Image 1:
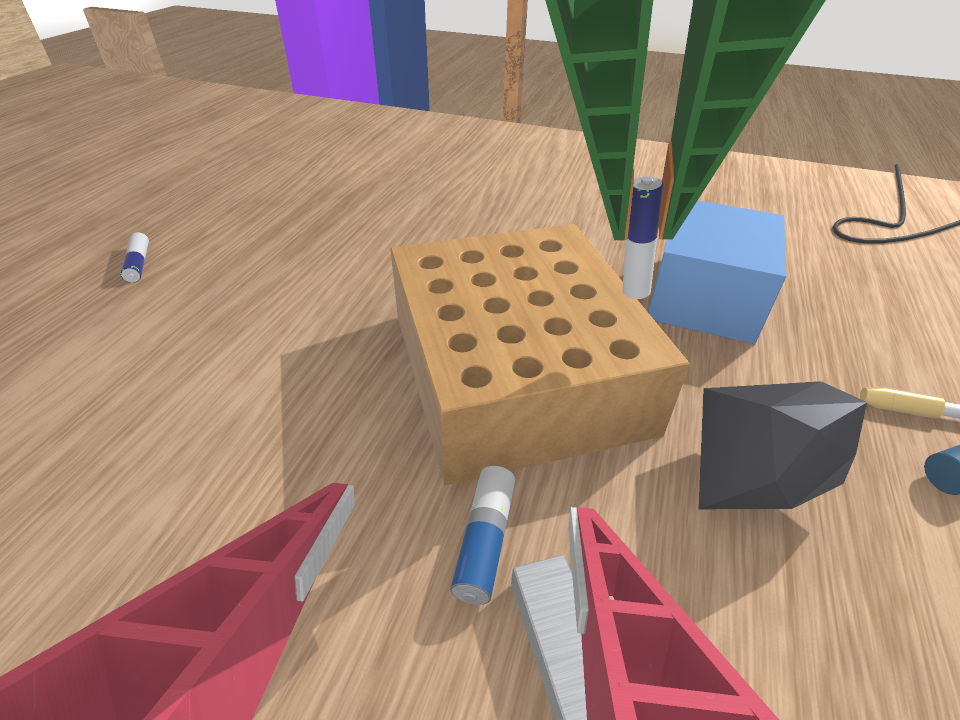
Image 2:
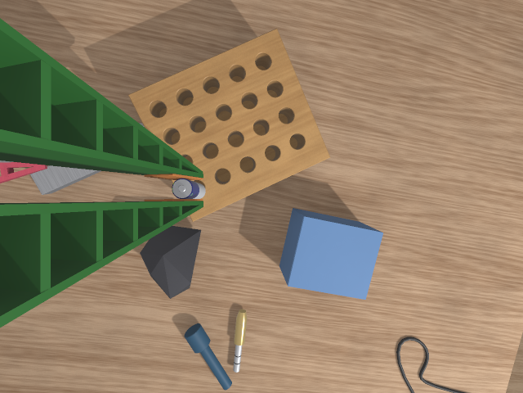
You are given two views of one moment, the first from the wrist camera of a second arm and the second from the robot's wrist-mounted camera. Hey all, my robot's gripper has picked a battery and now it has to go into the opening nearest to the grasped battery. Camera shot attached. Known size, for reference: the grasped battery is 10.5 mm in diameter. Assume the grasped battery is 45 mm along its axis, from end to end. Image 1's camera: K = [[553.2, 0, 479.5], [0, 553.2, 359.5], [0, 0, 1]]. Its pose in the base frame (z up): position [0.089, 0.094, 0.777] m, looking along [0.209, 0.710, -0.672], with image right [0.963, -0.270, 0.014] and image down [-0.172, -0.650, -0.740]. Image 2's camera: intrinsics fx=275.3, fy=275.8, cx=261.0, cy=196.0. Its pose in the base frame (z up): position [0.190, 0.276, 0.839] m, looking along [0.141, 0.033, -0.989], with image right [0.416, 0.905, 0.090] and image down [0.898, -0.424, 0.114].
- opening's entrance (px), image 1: (624, 348)
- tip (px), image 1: (636, 291)
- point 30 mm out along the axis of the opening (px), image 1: (639, 287)
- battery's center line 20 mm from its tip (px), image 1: (640, 246)
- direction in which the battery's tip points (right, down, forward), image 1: [0.11, 0.73, 0.68]
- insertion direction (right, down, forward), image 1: [-0.01, 0.74, 0.67]
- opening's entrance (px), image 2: (197, 187)
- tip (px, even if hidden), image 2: (197, 191)
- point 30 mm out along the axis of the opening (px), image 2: (190, 191)
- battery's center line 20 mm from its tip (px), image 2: (191, 190)
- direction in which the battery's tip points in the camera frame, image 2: [-0.06, 0.01, 1.00]
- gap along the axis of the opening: 25.5 mm
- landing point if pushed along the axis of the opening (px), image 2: (202, 187)
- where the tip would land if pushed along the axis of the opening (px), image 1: (623, 342)
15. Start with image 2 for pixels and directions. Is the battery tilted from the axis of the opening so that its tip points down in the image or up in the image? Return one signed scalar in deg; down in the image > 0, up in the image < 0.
7
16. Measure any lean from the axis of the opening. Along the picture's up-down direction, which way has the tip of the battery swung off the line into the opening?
Downward
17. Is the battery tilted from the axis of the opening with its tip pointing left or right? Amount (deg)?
2 deg right
